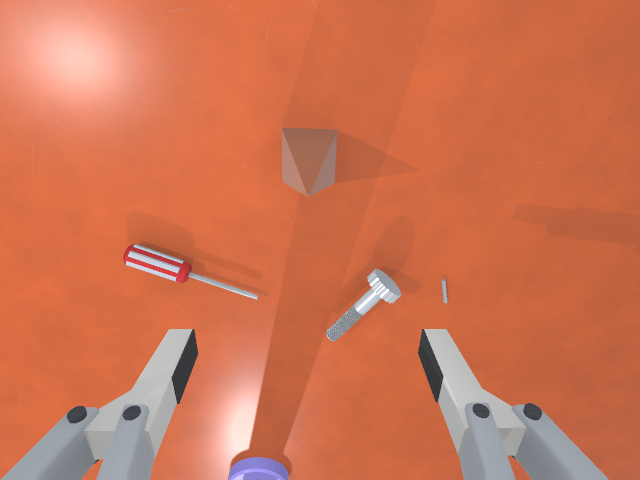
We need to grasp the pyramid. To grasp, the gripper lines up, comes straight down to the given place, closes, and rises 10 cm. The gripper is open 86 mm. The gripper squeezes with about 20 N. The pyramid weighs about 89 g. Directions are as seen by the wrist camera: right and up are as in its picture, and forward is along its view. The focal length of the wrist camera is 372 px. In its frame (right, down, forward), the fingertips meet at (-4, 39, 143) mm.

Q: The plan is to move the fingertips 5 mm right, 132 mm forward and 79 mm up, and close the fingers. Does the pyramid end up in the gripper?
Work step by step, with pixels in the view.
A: Open fingertips: (263, 185) and (379, 186)
Their height above the table: 86 mm
Way in: clear.
The fingers overlap it by 25 mm from their tips.
Width at the pads: 12 mm
Once gripped, the pads press on it about 15° from head-on.
Weight: about 89 g
Center of mass: (308, 164), 1 mm horizontally from the middle of where it's gripped
The pads can hold that.
Answer: Yes.

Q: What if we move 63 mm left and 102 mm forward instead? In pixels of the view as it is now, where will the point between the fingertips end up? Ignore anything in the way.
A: (217, 299)

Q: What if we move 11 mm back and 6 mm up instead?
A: (308, 333)
